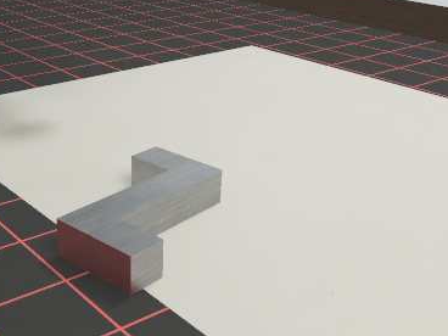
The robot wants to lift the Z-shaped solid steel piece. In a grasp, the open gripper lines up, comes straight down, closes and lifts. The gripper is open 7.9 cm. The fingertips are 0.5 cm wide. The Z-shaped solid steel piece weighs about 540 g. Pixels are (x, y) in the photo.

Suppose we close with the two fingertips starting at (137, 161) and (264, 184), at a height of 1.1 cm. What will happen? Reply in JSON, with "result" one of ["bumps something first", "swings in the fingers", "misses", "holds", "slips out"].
{"result": "slips out"}
